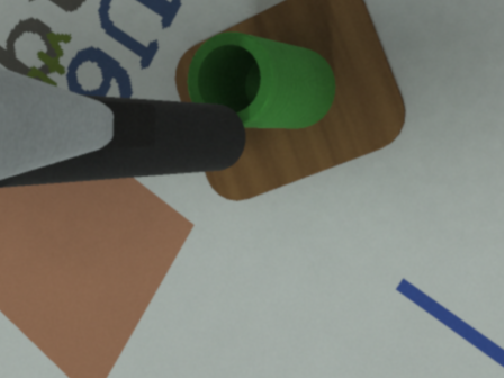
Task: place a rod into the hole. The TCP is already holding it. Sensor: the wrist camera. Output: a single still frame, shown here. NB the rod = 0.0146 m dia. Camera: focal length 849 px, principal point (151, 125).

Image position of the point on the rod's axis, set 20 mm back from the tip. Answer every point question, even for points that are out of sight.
(172, 137)
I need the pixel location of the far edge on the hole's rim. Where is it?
(197, 78)
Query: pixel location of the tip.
(217, 137)
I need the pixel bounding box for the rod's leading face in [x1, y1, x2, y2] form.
[192, 109, 243, 165]
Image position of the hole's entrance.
(228, 79)
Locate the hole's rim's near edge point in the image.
(260, 80)
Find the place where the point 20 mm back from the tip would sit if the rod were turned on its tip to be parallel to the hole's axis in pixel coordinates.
(172, 137)
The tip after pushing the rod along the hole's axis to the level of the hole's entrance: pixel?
(221, 137)
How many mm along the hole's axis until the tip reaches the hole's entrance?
1.7 mm
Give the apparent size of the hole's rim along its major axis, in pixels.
70 px
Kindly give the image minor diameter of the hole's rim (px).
62 px
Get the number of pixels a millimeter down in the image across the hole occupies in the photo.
4.6
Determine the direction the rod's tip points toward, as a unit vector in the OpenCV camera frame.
[0.52, 0.01, 0.85]
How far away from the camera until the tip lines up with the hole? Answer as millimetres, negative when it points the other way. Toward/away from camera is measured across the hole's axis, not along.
-0.9
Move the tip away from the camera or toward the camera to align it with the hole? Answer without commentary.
Toward
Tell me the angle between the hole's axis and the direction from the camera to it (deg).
26°
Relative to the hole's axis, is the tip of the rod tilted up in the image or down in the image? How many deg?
0°
